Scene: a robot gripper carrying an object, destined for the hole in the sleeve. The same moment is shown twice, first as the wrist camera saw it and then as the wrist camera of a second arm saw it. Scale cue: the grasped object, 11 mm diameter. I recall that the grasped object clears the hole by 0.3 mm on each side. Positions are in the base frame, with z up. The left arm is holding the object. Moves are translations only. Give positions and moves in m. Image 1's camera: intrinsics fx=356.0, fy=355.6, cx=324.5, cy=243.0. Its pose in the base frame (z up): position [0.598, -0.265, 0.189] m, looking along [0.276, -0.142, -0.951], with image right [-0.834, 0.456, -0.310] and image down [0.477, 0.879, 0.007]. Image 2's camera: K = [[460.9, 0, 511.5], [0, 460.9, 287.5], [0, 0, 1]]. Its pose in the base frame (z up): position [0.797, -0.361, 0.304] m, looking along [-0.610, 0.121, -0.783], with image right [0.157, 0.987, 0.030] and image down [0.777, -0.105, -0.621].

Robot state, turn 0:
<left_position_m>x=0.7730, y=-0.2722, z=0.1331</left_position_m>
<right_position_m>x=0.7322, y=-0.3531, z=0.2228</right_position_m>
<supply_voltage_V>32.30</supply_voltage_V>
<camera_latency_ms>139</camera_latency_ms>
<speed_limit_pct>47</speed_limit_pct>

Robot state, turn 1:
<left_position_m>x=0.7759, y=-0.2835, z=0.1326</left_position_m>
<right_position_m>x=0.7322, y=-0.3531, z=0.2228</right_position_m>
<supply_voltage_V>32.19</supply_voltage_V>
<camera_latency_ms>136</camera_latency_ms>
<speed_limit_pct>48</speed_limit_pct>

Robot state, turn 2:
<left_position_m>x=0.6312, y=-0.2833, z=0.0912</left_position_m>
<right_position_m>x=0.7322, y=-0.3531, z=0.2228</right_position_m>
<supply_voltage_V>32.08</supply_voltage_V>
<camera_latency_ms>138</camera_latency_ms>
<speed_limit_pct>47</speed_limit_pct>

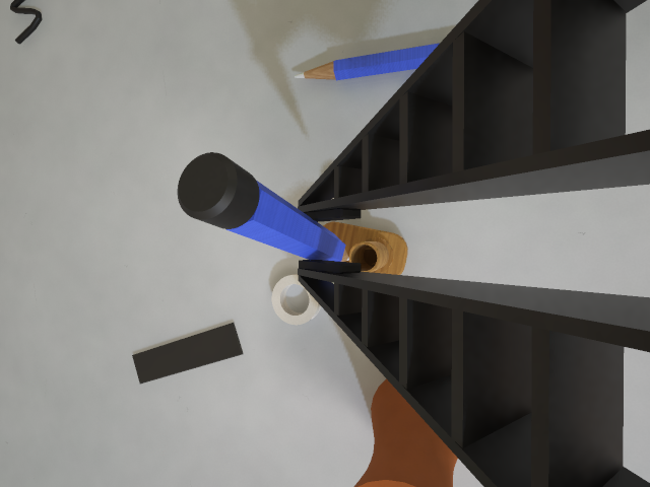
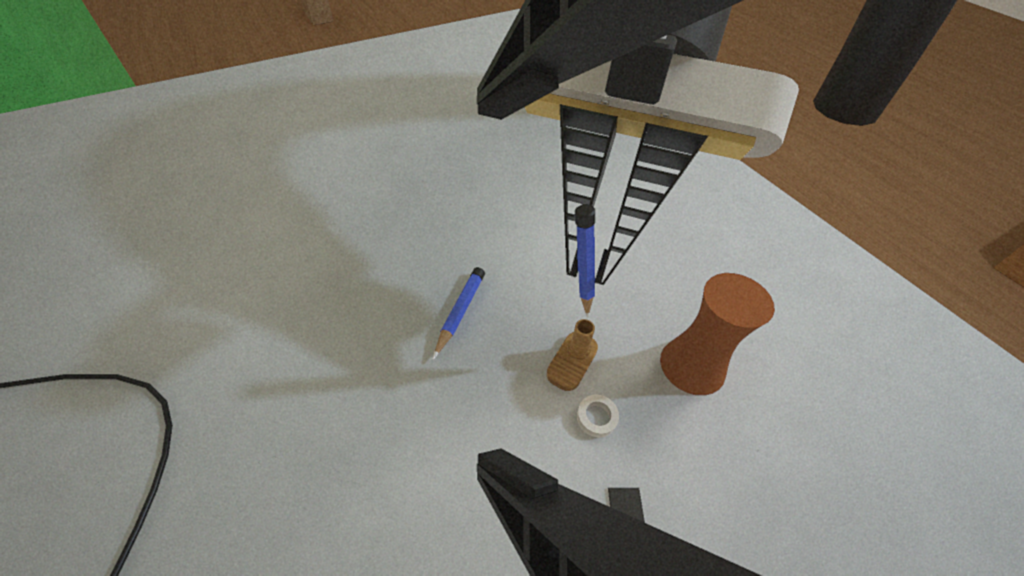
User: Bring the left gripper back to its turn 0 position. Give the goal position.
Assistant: x=0.7730, y=-0.2722, z=0.1331

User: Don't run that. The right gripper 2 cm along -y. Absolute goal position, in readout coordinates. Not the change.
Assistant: x=0.7322, y=-0.3731, z=0.2228
